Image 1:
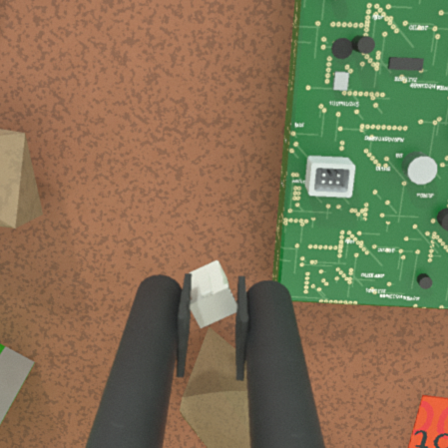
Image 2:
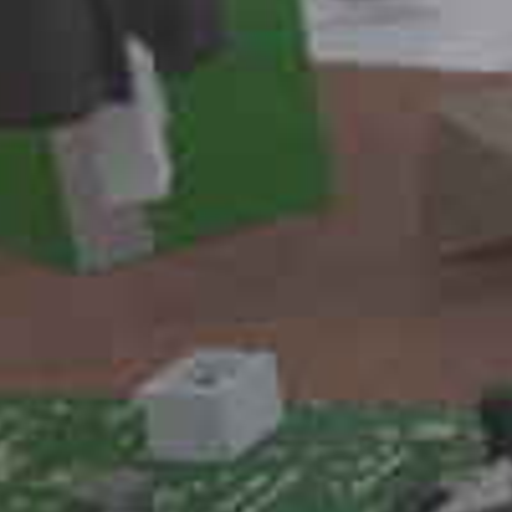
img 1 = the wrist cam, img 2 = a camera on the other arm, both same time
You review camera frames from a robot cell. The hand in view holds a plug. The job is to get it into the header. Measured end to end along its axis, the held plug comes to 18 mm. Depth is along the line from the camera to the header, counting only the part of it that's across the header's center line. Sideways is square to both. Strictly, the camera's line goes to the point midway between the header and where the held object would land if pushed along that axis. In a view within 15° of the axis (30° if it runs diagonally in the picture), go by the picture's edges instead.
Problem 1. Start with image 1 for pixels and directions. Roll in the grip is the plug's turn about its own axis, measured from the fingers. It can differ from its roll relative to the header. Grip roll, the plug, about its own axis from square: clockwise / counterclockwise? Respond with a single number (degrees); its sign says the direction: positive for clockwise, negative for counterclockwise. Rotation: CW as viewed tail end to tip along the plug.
-27
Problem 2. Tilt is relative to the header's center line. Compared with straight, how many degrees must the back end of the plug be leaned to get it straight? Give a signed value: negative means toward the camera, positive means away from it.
-2°
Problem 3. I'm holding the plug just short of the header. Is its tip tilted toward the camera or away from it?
Toward the camera.
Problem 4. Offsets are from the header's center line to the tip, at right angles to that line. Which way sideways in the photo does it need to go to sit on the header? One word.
right
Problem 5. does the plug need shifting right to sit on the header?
yes
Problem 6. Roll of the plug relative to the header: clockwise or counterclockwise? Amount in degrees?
27 degrees counterclockwise
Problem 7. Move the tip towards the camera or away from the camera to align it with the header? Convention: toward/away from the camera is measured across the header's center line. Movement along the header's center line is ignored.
towards
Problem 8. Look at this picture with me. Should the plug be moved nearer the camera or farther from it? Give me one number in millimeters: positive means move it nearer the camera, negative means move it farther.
+16.6 mm
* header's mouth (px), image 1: (331, 180)
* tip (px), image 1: (207, 276)
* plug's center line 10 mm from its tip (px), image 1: (211, 293)
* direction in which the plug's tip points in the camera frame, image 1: [-0.10, -0.30, 0.95]
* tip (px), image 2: (140, 188)
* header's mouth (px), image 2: (206, 371)
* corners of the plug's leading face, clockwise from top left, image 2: (114, 178), (171, 169), (167, 198), (109, 207)
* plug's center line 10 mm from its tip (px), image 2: (119, 114)
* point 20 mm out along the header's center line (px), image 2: (173, 201)
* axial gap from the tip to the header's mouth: 10.2 mm
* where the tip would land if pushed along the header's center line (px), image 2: (156, 266)
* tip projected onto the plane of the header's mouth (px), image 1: (208, 260)
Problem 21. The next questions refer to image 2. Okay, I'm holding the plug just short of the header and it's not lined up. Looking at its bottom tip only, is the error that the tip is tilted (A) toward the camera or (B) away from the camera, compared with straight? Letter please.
B
